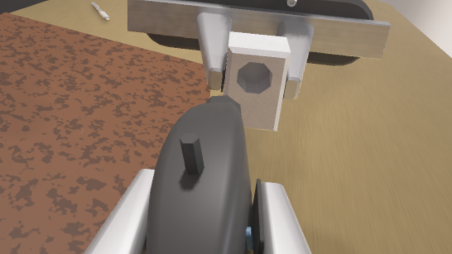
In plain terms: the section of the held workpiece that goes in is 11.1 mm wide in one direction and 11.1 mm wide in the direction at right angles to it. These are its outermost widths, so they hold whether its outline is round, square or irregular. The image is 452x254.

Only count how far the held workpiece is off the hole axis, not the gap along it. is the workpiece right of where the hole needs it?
no
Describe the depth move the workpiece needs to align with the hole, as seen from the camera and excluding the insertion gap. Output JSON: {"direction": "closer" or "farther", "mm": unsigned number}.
{"direction": "farther", "mm": 1.6}
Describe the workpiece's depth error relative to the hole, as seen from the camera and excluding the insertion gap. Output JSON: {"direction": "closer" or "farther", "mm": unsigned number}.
{"direction": "closer", "mm": 1.6}
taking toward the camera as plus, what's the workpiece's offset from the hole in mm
+1.6 mm
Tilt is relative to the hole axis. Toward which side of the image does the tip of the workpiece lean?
Right
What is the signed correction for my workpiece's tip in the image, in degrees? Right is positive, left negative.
-1.6°
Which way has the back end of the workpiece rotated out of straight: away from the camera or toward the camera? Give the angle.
Away from the camera, 1.7°
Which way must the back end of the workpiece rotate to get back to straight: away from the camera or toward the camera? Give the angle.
Toward the camera, 1.7°
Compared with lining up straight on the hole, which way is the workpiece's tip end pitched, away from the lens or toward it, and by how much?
Toward the lens, 1.7°
